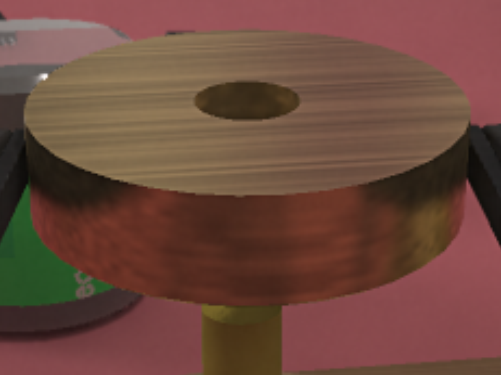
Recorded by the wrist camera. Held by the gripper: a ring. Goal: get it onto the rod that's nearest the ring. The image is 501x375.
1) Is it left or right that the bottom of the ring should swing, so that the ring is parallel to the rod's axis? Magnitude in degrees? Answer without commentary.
0 deg
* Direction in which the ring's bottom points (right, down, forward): [0.00, 0.92, 0.38]

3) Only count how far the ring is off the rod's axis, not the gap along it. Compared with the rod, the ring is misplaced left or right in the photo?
Right

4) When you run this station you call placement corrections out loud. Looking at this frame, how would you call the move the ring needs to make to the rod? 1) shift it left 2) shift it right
1
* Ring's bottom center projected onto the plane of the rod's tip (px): (247, 310)
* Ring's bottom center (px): (247, 199)
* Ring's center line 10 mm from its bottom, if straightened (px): (246, 109)
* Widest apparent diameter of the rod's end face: 81 px
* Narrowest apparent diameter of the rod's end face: 36 px
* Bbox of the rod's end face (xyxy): [201, 288, 282, 324]

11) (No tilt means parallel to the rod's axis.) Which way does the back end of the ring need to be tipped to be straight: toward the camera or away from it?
The back end needs to be tipped away from the camera.

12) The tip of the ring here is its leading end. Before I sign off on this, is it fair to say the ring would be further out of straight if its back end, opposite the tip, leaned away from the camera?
No
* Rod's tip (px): (241, 306)
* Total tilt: 4 deg
